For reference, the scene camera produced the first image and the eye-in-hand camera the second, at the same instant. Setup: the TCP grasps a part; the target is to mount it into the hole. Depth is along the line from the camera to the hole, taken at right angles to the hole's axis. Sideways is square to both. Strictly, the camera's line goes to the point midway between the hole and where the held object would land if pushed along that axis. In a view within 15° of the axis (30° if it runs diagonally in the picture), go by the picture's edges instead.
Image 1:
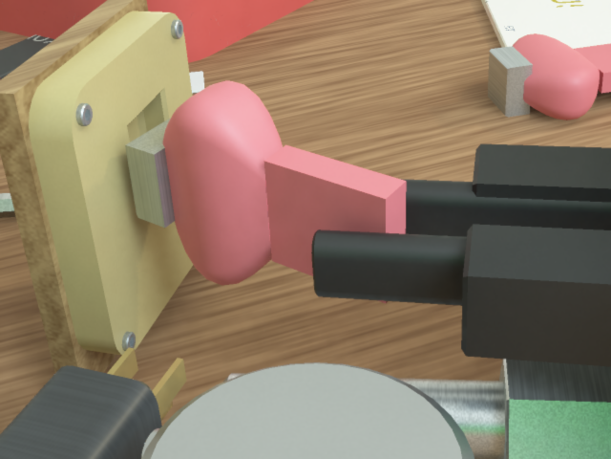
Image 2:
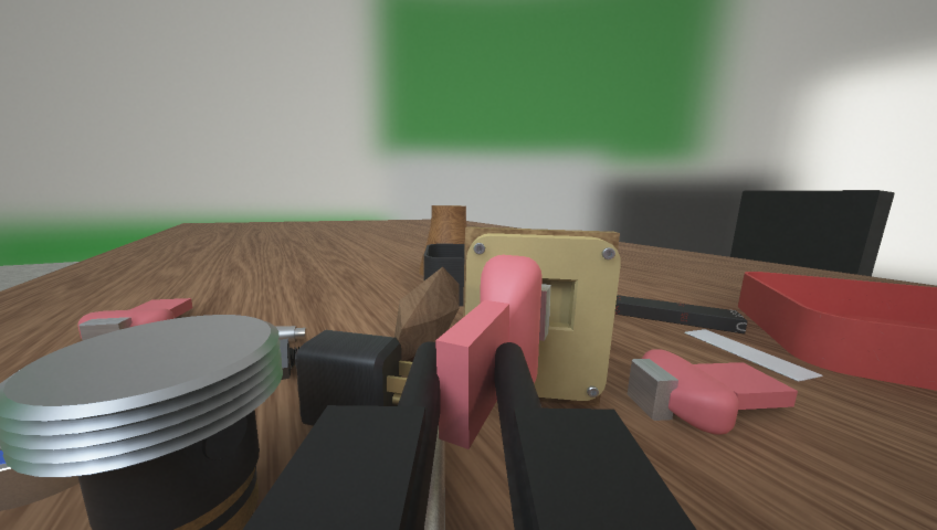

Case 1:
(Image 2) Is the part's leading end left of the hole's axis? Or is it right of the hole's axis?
Left

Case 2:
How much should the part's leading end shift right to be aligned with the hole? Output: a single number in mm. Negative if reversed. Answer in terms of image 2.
9.0

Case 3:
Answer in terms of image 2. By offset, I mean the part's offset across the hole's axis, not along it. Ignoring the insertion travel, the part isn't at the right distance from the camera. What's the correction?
Move it farther from the camera.

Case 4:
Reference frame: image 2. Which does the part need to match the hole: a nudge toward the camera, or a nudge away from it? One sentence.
It needs a nudge away from the camera.

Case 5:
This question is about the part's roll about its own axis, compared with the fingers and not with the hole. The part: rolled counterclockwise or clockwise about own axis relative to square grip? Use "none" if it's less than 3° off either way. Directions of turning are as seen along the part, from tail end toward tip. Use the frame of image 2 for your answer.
none

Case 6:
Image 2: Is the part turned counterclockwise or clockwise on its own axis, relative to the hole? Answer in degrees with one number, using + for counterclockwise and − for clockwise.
1

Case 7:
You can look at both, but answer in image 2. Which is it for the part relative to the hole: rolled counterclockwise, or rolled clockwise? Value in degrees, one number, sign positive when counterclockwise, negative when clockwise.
1

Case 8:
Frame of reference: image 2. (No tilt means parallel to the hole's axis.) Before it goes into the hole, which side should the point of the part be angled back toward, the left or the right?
It should be angled back toward the left.

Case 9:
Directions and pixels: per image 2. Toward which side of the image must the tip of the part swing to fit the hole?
Left

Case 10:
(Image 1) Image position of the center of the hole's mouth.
(153, 146)

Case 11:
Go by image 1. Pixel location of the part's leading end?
(157, 163)

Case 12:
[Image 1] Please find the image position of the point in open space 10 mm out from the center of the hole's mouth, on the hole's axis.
(189, 149)

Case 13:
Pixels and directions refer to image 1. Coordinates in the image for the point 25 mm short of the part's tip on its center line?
(237, 190)

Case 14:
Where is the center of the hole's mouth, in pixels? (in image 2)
(548, 304)

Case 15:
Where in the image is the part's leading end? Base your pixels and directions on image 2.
(525, 304)

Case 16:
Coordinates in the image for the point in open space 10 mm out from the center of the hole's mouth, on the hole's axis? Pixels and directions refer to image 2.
(551, 312)

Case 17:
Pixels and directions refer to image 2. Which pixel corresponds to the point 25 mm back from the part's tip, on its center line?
(507, 327)

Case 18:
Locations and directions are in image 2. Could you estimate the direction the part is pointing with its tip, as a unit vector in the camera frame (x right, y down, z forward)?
[0.43, -0.21, 0.88]

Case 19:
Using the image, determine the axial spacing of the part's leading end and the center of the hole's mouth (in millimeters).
5.9

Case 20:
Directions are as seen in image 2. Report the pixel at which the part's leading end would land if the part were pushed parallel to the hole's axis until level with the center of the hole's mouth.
(524, 300)

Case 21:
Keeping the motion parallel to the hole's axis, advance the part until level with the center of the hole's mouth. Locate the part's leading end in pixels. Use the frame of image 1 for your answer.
(135, 161)

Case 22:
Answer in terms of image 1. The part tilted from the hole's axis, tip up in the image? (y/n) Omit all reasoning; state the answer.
Yes

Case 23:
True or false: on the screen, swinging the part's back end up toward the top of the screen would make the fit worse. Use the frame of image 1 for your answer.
False
